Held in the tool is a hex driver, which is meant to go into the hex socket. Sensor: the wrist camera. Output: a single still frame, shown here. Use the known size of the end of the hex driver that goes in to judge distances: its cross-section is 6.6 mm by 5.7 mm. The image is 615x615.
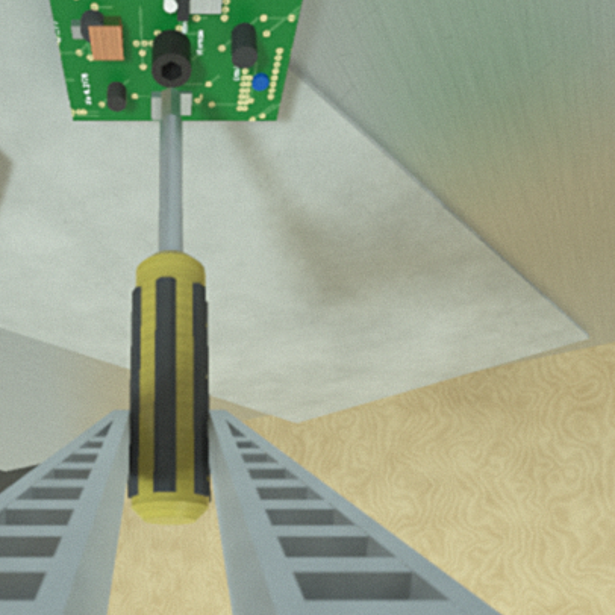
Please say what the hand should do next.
It's lined up and straight, so guide it straight in.
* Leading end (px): (171, 95)
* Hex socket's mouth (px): (171, 71)
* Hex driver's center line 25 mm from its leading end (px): (170, 168)
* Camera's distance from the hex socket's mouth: 20.8 cm
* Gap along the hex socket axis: 8.8 mm
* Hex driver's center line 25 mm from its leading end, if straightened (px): (171, 167)
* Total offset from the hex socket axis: 0.1 mm
